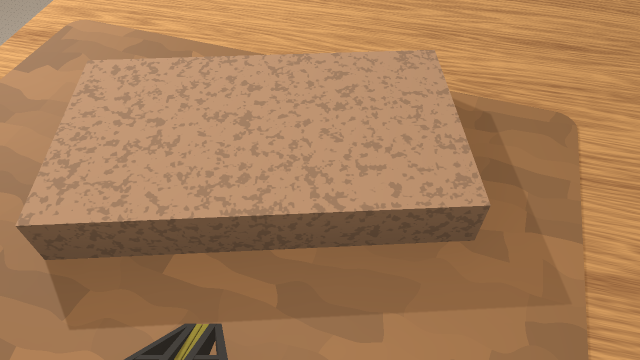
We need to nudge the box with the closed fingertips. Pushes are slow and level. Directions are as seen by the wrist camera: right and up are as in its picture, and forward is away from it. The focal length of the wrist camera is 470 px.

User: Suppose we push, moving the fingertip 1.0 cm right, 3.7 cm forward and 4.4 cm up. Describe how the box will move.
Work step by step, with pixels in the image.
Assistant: The push goes from (203, 330) to (251, 188).
In the image, it goes mostly up.
The center of mass is at (263, 142). Projected to the push's height, it's at (264, 147).
The push's line passes through the center of mass.
Pushing up, through the center of mass, slides it with almost no turn.
Answer: It slides along with almost no turn.

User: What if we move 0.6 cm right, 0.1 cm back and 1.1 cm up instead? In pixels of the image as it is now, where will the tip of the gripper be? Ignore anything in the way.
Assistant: (220, 295)

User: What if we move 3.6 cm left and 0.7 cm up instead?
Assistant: (87, 309)

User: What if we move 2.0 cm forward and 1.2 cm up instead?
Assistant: (217, 277)
